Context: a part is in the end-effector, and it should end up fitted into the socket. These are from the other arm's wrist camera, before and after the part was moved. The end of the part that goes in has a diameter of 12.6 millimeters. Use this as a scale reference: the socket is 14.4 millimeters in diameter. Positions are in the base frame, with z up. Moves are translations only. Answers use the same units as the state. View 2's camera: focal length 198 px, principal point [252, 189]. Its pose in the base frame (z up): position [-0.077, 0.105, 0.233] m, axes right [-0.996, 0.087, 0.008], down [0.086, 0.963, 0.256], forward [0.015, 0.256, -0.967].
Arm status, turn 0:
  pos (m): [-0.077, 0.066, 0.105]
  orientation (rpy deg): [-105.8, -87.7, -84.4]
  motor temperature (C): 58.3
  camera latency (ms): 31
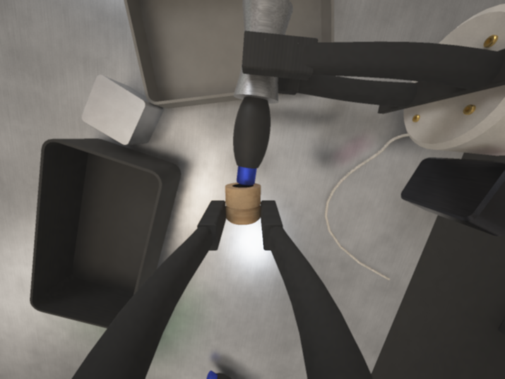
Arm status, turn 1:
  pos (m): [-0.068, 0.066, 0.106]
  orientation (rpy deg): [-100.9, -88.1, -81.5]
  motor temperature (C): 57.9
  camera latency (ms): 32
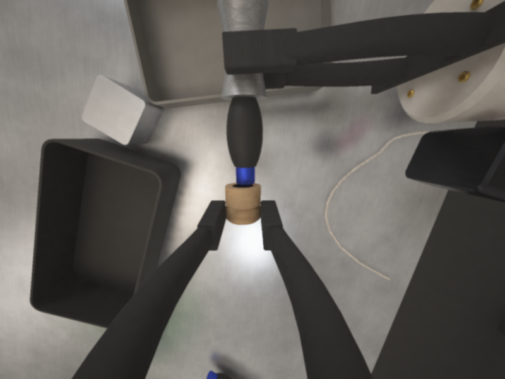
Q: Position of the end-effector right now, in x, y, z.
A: [-0.068, 0.066, 0.106]
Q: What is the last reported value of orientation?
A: [-100.9, -88.1, -81.5]
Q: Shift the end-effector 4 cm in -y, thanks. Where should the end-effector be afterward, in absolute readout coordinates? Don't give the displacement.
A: [-0.068, 0.026, 0.106]
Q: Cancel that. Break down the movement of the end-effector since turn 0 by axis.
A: [0.009, 0.000, 0.001]
